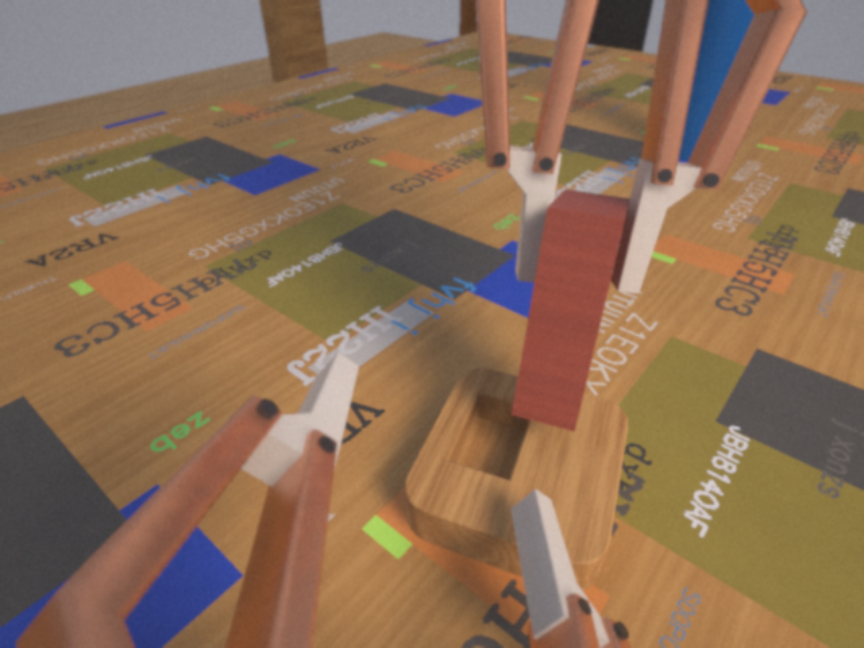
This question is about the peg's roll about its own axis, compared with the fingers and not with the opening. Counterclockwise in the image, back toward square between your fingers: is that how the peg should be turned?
Yes

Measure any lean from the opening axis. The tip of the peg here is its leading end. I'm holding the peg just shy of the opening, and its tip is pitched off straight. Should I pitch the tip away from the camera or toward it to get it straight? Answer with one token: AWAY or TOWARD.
AWAY

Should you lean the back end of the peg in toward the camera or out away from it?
toward

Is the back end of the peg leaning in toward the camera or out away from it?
away

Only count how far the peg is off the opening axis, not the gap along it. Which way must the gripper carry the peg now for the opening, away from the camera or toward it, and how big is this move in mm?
Toward the camera, 12 mm.

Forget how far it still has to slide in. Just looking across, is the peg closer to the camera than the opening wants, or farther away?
farther away

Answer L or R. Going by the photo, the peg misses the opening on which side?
R

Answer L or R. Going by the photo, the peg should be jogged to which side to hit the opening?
L

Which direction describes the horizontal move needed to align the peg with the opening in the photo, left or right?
Left

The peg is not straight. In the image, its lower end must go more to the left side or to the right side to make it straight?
right
